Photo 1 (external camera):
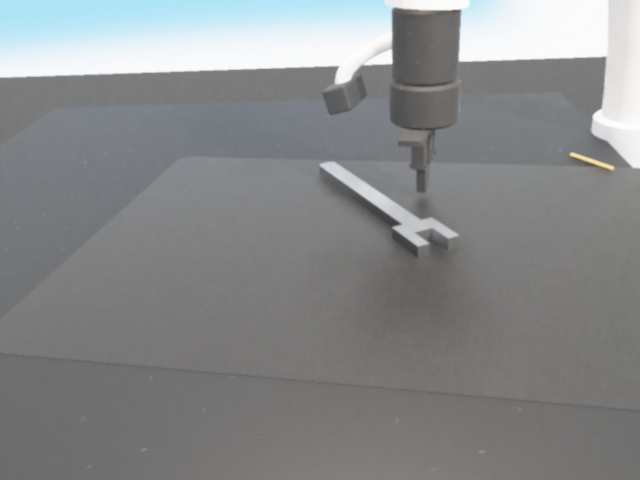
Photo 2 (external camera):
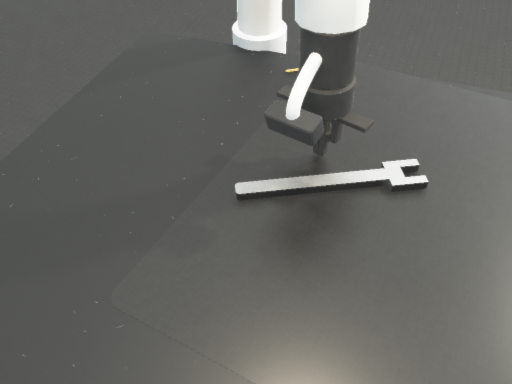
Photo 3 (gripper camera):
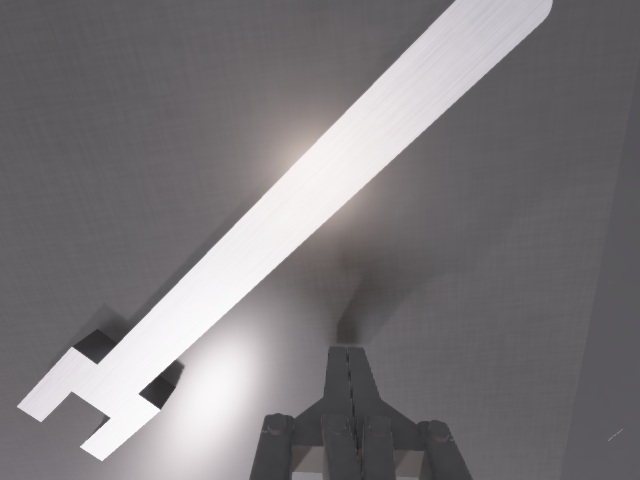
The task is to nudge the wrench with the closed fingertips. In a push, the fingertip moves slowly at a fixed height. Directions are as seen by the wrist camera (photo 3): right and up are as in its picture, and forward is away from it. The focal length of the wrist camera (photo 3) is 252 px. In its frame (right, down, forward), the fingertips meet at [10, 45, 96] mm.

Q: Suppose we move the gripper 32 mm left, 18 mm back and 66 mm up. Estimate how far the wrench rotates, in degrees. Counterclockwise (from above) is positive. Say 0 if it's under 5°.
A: 18
